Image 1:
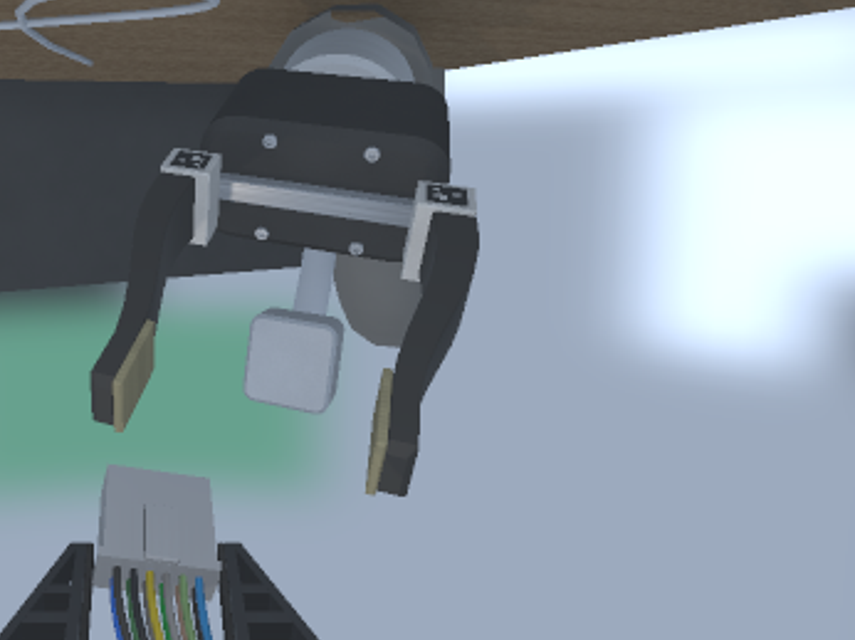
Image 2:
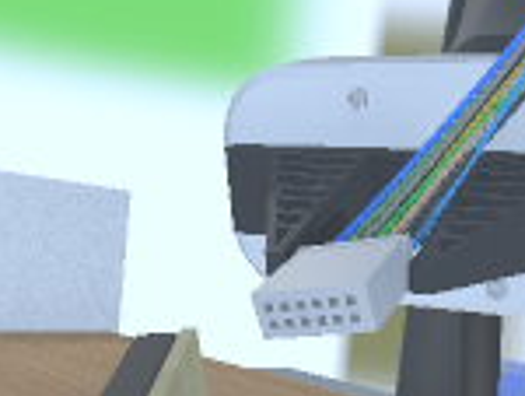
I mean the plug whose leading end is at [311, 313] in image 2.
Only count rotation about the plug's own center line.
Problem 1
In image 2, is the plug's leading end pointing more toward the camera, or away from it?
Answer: Toward
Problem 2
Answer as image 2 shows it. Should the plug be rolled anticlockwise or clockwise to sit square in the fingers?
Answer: Clockwise
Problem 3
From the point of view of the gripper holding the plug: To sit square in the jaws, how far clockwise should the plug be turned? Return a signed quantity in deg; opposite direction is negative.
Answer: -11
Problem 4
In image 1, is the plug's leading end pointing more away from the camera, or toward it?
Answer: Away
